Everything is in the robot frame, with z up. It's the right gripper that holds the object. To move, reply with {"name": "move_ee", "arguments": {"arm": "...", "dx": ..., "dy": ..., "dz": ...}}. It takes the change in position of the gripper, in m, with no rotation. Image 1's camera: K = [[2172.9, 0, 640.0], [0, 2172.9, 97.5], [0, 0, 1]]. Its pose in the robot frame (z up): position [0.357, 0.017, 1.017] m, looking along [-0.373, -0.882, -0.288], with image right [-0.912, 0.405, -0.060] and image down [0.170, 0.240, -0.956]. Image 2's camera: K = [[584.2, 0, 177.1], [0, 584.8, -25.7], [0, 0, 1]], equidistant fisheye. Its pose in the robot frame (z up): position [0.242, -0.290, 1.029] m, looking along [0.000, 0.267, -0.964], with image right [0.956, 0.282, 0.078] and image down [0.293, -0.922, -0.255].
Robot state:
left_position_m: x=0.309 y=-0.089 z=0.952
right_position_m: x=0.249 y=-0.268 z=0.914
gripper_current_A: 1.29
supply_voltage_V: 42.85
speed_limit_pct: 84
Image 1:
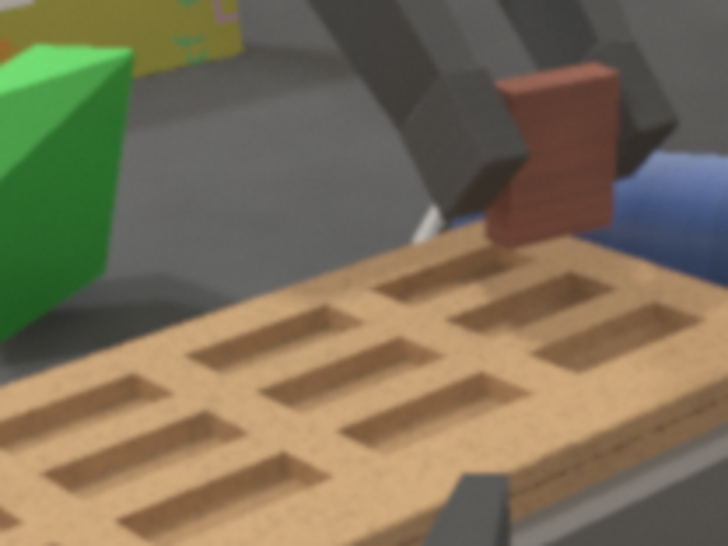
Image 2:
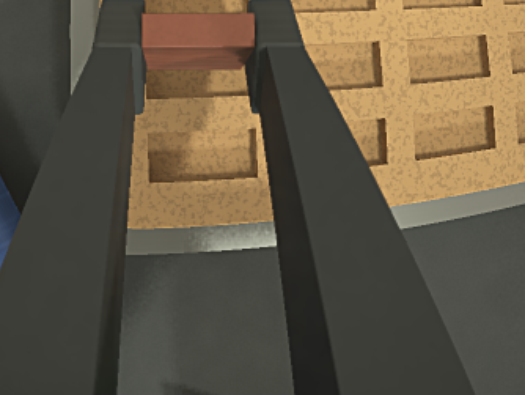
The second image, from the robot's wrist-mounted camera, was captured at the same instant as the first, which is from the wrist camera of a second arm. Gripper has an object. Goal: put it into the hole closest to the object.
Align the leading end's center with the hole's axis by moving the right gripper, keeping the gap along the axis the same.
{"name": "move_ee", "arguments": {"arm": "right", "dx": 0.003, "dy": -0.002, "dz": 0.000}}
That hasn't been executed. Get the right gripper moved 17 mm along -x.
{"name": "move_ee", "arguments": {"arm": "right", "dx": -0.017, "dy": 0.000, "dz": 0.000}}
